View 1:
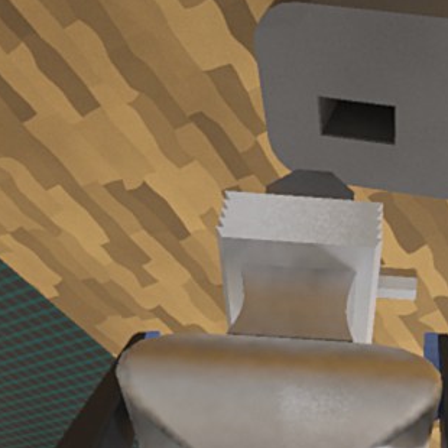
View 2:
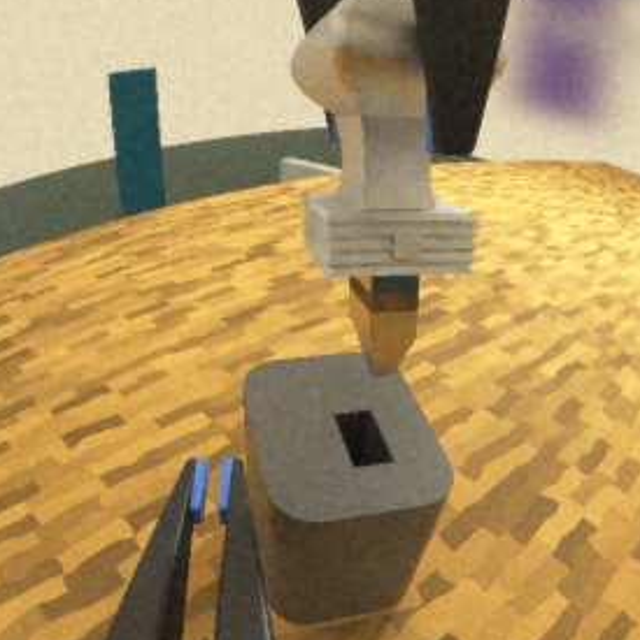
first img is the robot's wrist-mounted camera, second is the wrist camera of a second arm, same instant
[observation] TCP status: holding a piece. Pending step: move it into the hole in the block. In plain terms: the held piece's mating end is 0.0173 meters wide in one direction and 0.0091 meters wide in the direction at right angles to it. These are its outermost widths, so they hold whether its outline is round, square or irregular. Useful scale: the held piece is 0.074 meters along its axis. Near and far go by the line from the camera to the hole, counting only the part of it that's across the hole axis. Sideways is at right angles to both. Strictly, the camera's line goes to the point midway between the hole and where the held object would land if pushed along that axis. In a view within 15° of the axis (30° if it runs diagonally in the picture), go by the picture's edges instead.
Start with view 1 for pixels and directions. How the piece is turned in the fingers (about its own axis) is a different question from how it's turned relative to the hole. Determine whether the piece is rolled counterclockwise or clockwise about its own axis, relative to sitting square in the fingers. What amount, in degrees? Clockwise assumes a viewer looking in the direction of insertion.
Clockwise, 5°
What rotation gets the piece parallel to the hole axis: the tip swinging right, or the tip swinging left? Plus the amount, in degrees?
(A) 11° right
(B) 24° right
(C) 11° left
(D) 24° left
A
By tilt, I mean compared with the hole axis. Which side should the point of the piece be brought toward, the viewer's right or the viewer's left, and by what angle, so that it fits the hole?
The viewer's right, 11°
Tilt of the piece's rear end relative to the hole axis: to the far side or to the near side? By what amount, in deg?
Near side, 7°
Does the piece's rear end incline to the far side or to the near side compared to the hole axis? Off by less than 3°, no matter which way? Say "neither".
Near side
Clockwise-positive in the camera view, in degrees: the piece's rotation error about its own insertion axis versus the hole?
5°
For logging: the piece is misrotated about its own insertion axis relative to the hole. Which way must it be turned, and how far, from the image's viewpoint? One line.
counterclockwise 5 degrees
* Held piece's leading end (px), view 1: [314, 178]
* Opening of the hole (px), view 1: [356, 120]
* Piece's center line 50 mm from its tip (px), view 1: [291, 358]
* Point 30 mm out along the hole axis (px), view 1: [320, 200]
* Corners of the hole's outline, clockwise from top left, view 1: [318, 97], [394, 107], [393, 143], [321, 134]
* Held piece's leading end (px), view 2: [378, 368]
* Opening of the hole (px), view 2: [362, 437]
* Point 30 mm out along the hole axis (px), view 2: [380, 336]
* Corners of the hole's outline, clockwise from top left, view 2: [334, 414], [370, 410], [392, 461], [354, 466]
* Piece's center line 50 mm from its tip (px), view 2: [383, 123]
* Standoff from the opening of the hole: 24 mm
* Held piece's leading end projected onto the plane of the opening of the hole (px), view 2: [363, 446]
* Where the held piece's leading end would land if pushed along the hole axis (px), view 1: [343, 116]
